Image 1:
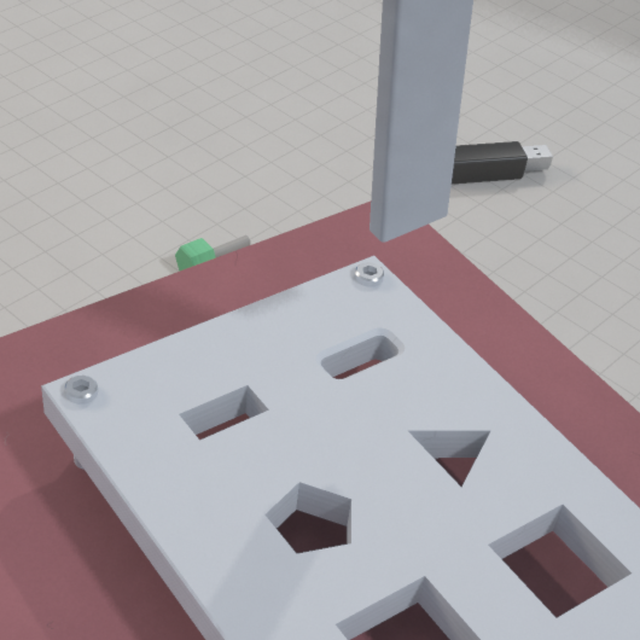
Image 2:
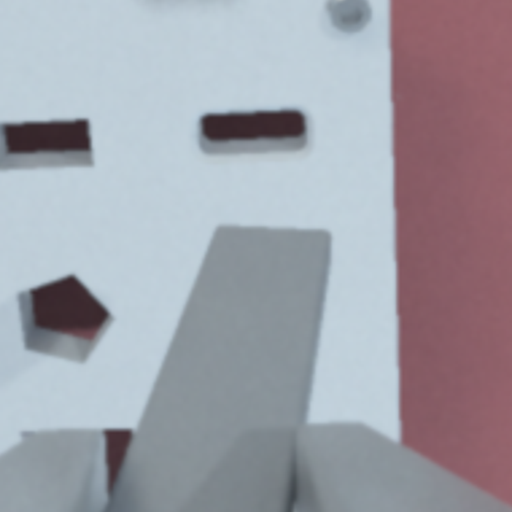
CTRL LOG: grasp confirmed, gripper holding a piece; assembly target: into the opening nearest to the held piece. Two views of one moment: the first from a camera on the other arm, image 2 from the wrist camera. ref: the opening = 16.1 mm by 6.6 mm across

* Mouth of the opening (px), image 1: (360, 353)
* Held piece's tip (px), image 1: (408, 221)
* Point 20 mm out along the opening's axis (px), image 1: (373, 274)
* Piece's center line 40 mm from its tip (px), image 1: (427, 17)
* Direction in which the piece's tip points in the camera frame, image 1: [0.01, 0.63, 0.78]
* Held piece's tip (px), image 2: (273, 244)
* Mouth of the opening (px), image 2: (252, 134)
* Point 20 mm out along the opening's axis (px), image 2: (247, 181)
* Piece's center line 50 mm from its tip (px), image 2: (205, 495)
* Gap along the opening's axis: 33.2 mm
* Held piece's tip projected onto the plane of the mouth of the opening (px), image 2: (275, 155)
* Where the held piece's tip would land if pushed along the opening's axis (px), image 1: (384, 357)

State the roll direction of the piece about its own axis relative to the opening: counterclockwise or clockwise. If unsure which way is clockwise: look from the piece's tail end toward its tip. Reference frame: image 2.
Clockwise

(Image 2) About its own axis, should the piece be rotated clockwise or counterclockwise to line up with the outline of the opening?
Counterclockwise

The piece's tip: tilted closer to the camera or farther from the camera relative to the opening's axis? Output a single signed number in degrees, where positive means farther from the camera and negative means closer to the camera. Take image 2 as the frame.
-1

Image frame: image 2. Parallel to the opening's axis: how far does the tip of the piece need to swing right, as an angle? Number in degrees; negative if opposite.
-6

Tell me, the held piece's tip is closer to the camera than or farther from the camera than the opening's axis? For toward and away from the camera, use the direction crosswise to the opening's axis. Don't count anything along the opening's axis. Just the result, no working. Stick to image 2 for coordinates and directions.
Farther
